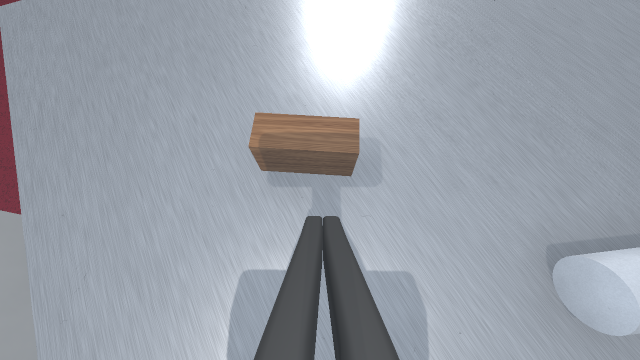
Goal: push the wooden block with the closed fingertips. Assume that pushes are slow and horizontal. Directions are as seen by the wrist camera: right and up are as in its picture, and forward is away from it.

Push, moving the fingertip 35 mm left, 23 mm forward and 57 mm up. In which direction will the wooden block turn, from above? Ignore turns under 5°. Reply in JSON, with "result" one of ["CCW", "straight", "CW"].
{"result": "CW"}
